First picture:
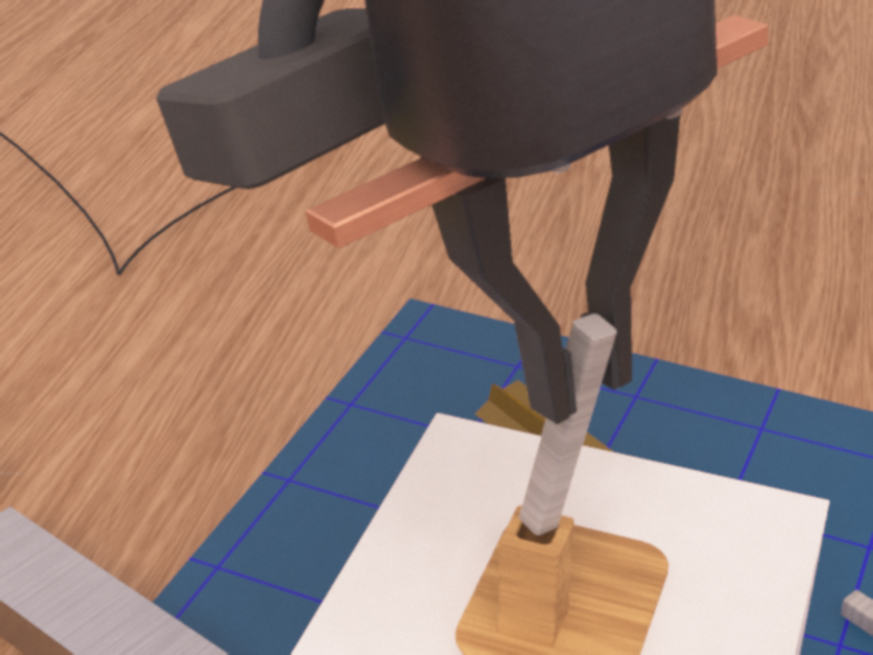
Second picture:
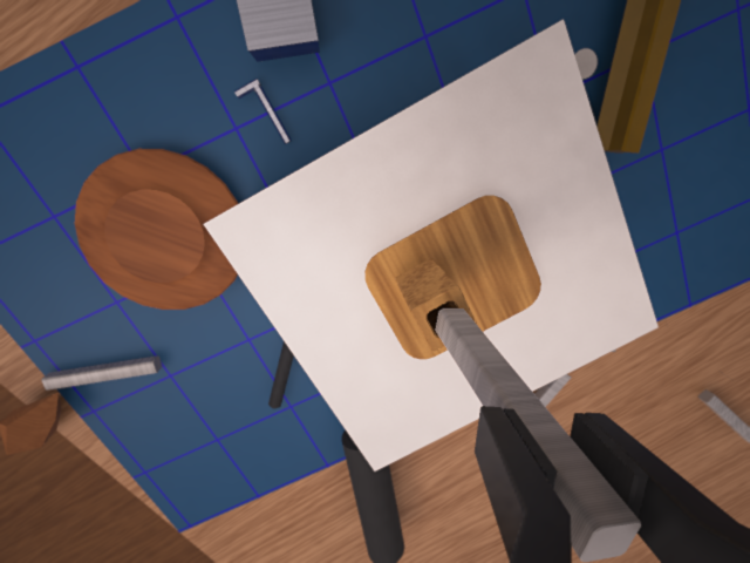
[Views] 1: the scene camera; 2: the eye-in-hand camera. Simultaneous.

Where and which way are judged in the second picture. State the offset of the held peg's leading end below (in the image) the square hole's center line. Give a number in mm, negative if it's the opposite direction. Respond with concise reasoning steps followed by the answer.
Tip at (450, 320), square hole at (445, 319)
Gap along the axis ≈ 2.1 mm
Pushed straight in, it lands at (448, 318)
Its miss has a component of 1.8 px up in the image
Scale that way ≈ 2.88 px/mm
Offset = 1.8 / 2.88 = 0.6 mm
Answer: -0.6
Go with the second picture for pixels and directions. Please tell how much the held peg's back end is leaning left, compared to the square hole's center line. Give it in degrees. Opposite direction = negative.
-6
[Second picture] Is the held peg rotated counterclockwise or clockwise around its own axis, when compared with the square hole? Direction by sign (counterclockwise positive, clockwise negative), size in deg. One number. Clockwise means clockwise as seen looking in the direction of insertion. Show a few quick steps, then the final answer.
Across its tip, its midline runs from (436, 320) to (463, 320)
Matched to the square hole, that would run from (437, 327) to (462, 313)
So it's rolled about 33° clockwise
Answer: -33
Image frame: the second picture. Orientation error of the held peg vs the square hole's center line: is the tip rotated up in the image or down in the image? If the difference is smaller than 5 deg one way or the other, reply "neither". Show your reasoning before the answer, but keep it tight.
Tip at (450, 320)
50 mm back along its center line: (541, 446)
If it were straight, that would be at (522, 421)
The difference has a component of 29.2 px down in the image
At about 4.25 px/mm, that's 29.2 / 4.25 = 6.9 mm
Its back end leans asin(6.9 / 50) = 8° that way, so its tip points up in the image
Answer: Up
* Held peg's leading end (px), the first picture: (538, 521)
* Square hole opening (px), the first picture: (537, 529)
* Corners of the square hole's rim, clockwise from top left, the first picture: (525, 514), (559, 522), (549, 545), (515, 536)
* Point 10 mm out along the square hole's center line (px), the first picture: (538, 502)
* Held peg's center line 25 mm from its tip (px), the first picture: (557, 455)
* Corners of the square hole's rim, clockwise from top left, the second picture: (425, 314), (453, 299), (465, 325), (438, 339)
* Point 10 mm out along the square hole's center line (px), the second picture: (454, 333)
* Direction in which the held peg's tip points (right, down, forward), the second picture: [-0.20, -0.42, 0.88]
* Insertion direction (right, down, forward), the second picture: [-0.10, -0.30, 0.95]
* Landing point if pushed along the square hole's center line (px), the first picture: (538, 526)
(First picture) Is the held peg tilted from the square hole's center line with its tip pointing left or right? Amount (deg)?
10 deg left
